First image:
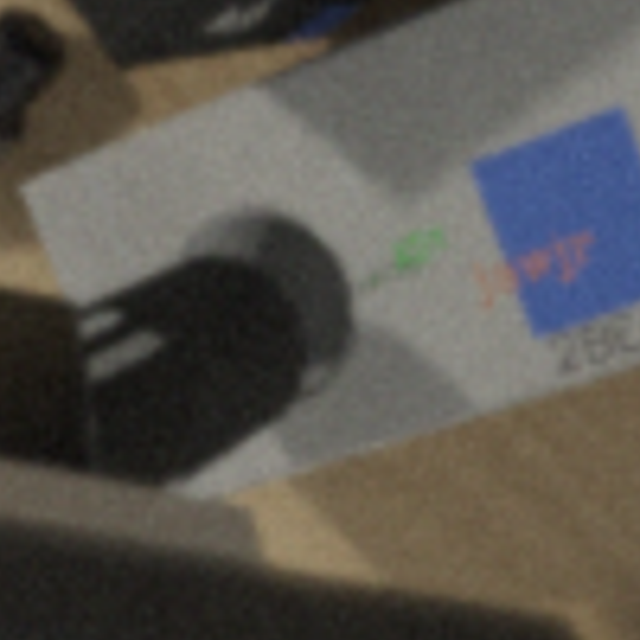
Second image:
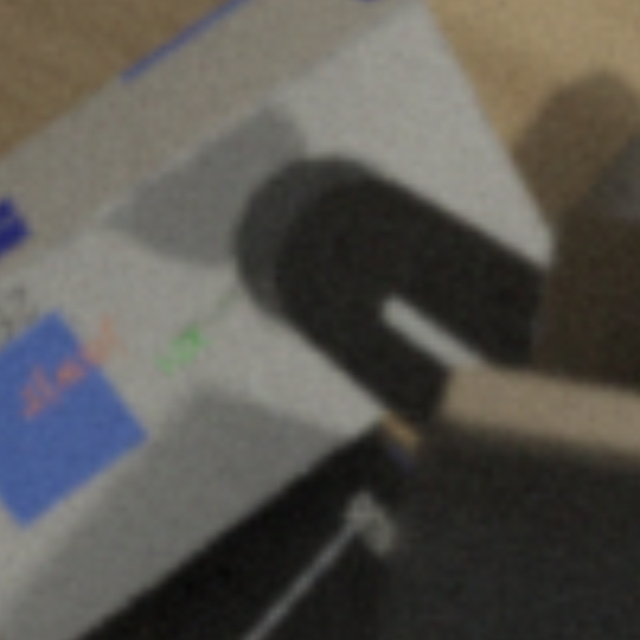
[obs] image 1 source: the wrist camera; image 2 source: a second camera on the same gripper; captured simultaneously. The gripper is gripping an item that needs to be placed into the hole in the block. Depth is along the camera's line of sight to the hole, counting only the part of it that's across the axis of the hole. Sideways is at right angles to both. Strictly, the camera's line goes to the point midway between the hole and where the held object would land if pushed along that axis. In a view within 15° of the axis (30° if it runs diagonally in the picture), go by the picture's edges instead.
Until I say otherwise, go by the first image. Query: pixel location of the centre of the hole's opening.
[262, 306]
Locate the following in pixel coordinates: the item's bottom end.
[222, 345]
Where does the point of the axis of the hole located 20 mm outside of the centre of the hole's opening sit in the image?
[192, 340]
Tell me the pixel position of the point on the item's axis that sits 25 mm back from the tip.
[114, 405]
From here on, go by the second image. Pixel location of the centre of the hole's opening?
[324, 247]
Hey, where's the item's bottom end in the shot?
[359, 266]
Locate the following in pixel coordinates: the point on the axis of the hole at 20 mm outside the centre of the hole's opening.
[388, 305]
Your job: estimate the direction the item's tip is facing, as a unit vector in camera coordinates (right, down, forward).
[-0.50, -0.33, 0.80]
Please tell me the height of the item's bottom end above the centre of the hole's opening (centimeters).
1.25 cm
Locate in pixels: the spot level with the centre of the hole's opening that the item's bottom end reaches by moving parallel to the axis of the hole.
[321, 232]
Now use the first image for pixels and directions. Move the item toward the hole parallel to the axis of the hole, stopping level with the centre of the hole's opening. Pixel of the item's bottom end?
[264, 323]
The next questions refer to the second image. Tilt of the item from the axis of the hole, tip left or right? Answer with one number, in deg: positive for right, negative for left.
-2
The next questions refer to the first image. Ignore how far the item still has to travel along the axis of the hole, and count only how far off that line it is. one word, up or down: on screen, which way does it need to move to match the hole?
up
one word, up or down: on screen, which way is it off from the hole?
down
